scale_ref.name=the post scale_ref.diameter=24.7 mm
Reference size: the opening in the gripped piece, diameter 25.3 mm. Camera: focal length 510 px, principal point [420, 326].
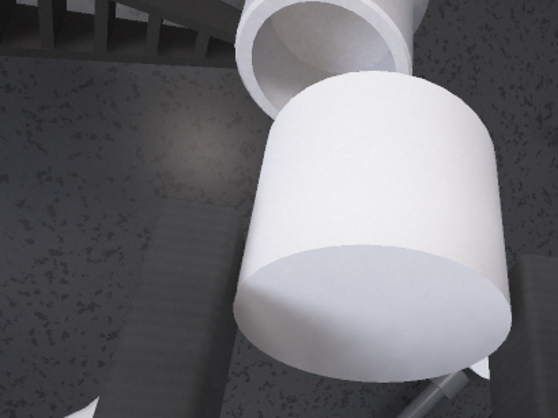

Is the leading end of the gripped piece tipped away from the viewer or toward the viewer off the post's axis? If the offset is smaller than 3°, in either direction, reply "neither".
neither
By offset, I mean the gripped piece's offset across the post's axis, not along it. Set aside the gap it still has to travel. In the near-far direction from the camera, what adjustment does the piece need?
Move it nearer the camera.
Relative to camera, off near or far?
Far
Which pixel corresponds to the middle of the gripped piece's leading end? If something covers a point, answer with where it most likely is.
[382, 173]
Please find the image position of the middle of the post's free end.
[325, 75]
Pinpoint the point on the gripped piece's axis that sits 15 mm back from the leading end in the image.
[378, 265]
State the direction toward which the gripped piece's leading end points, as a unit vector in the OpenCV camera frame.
[0.00, -0.87, 0.49]
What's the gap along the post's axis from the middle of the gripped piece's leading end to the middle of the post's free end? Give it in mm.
16 mm
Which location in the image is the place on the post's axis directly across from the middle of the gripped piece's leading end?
[314, 153]
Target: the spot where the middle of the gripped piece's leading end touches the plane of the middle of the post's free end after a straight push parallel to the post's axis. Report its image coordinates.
[386, 95]
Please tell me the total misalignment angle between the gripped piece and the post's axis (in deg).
0.3
